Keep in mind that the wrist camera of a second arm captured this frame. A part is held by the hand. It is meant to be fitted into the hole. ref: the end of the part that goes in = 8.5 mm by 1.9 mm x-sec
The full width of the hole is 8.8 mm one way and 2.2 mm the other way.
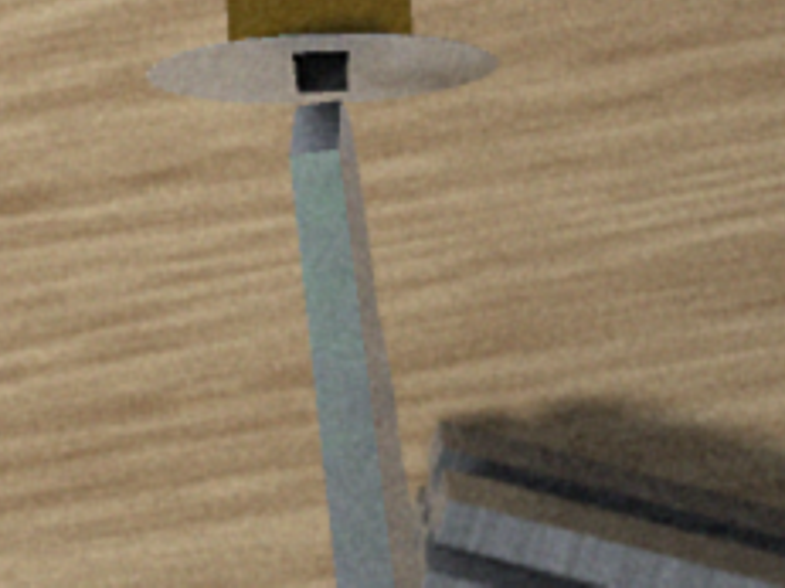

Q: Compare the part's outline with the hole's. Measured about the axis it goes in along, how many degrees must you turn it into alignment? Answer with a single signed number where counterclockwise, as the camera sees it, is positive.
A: -9 degrees
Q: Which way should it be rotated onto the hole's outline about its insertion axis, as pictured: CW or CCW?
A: CW
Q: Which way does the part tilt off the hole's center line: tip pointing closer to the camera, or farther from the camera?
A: Farther
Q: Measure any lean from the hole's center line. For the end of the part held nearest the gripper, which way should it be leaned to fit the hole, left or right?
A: left
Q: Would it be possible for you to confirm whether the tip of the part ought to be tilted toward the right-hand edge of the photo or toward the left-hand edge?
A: It ought to be tilted toward the right-hand edge.
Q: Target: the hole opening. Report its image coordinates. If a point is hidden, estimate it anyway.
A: (321, 72)
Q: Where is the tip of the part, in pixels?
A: (323, 113)
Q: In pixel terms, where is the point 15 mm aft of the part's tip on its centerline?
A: (373, 510)
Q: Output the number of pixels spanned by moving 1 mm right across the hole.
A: 24.1
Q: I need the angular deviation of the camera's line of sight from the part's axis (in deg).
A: 71°
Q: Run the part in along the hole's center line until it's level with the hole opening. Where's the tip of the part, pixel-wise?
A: (321, 77)
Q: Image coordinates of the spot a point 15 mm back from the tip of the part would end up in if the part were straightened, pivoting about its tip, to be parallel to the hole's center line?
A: (342, 513)
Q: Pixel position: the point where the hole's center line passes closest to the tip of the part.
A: (323, 107)
